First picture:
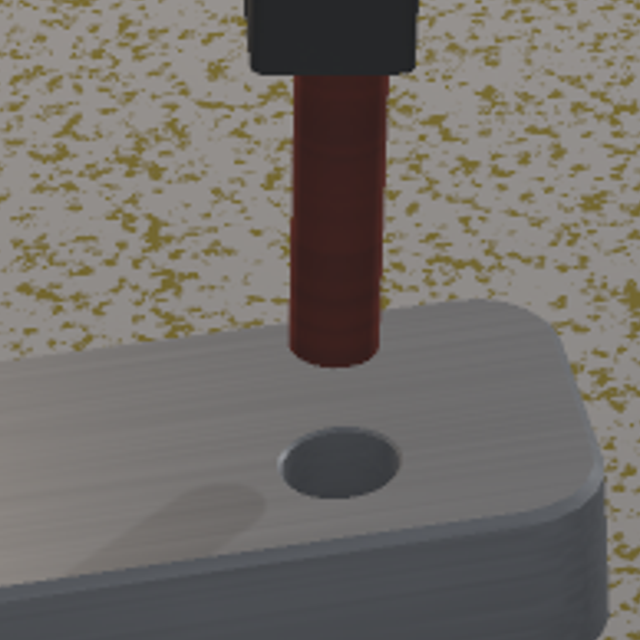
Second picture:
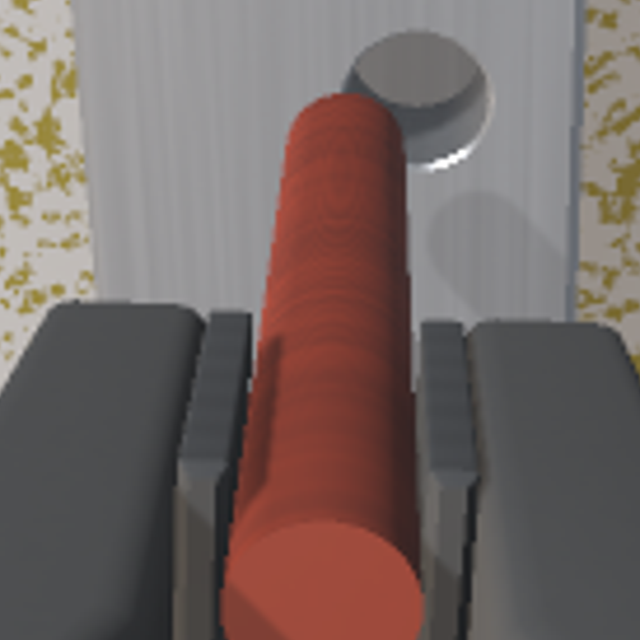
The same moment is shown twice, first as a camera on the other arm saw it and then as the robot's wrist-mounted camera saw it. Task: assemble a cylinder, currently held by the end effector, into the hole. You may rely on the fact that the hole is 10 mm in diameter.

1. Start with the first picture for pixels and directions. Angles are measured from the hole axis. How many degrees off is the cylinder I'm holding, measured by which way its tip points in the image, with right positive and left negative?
-5°
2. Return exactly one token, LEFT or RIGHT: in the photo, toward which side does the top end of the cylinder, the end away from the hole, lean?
RIGHT
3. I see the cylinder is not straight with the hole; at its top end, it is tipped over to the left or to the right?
It is tipped to the right.
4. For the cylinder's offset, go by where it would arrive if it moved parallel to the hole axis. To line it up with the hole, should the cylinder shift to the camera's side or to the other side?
the camera's side
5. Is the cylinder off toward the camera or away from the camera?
away from the camera
